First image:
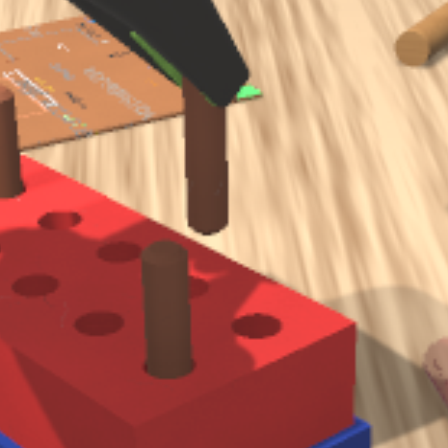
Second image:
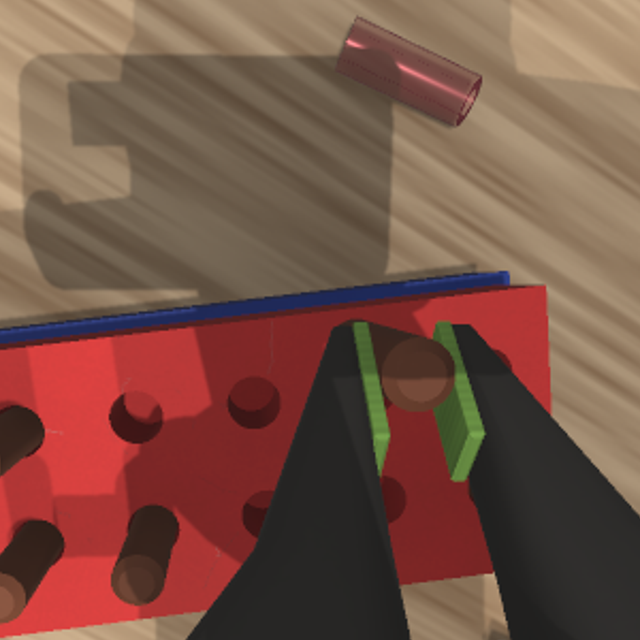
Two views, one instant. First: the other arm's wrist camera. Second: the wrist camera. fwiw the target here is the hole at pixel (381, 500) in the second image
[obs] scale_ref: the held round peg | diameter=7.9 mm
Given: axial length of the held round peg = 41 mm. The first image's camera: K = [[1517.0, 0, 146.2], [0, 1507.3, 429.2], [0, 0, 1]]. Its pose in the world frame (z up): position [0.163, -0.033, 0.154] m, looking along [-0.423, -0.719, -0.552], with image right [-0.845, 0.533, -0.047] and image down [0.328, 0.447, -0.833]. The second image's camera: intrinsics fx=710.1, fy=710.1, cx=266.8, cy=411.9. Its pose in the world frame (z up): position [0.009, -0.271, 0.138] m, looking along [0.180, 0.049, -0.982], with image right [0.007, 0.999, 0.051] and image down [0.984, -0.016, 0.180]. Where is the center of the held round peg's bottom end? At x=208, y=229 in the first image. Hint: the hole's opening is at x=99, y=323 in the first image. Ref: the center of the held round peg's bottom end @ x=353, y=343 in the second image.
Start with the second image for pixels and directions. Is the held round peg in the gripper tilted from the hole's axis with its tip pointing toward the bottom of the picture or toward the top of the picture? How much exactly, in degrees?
0°
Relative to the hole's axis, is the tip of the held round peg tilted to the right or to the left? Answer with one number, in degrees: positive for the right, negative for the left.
0
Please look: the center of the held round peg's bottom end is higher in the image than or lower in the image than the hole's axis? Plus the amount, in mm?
Higher, 28.7 mm
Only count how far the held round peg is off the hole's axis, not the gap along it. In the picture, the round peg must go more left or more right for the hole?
More right
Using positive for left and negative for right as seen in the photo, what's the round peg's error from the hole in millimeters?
+6.9 mm
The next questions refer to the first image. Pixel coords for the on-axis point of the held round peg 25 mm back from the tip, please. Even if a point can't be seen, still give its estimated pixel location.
x=204, y=105
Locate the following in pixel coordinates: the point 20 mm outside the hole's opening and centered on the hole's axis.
x=91, y=224
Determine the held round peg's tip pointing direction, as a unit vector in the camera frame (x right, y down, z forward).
[0.05, 0.83, 0.55]
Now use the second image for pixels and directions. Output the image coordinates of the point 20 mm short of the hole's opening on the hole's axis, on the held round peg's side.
x=408, y=540
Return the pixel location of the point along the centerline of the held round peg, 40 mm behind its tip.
x=419, y=375
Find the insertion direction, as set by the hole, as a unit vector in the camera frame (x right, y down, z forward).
[-0.05, -0.18, 0.98]
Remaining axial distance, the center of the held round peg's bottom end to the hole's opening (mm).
7.9 mm
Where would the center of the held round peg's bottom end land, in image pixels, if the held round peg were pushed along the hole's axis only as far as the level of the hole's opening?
x=345, y=339
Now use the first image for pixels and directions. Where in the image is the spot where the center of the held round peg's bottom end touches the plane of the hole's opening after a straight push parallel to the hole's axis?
x=209, y=266
